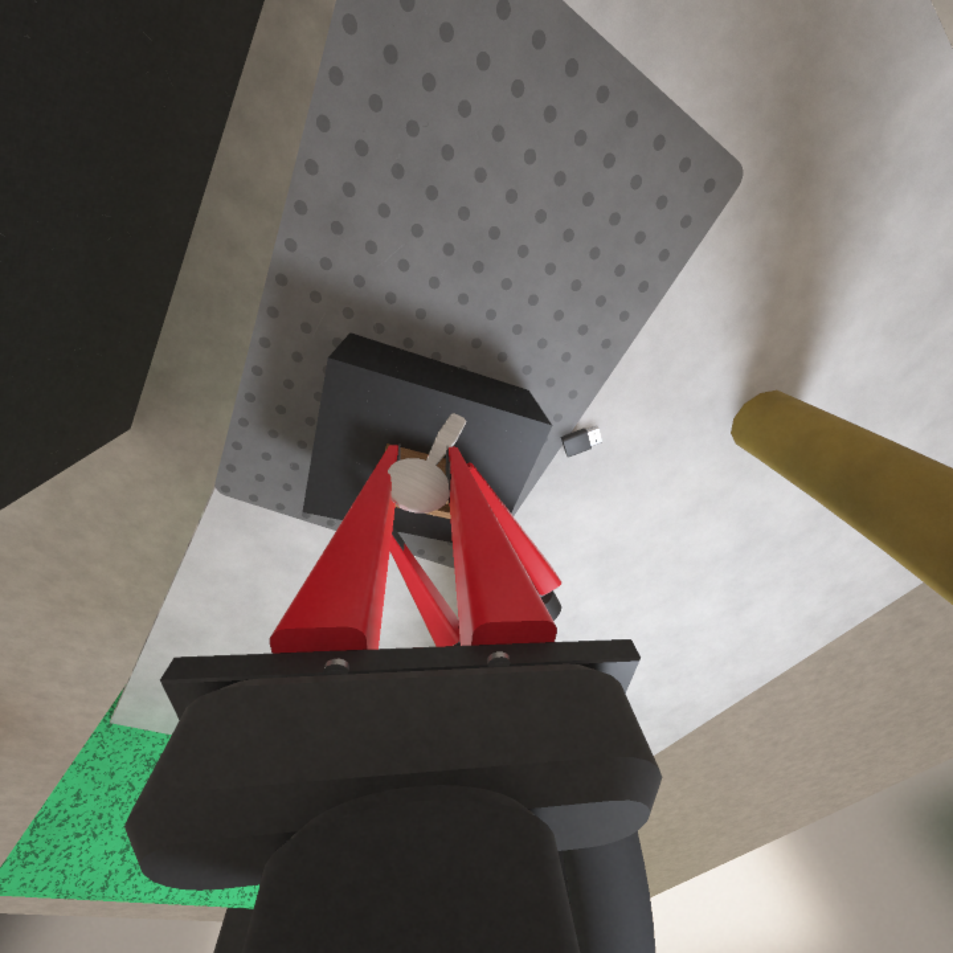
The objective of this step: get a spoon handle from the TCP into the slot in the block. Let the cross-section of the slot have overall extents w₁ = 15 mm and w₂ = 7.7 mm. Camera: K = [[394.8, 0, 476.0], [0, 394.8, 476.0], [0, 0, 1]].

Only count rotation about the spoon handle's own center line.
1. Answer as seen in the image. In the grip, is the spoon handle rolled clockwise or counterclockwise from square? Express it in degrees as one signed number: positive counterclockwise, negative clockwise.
-22.1
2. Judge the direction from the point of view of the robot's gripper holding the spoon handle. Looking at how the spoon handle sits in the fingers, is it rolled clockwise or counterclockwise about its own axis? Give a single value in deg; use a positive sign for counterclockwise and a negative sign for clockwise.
-22.1
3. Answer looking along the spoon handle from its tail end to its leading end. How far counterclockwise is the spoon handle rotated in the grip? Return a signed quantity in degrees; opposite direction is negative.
-22.1
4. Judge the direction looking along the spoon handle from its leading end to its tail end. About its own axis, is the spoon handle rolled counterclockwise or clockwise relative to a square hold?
Counterclockwise
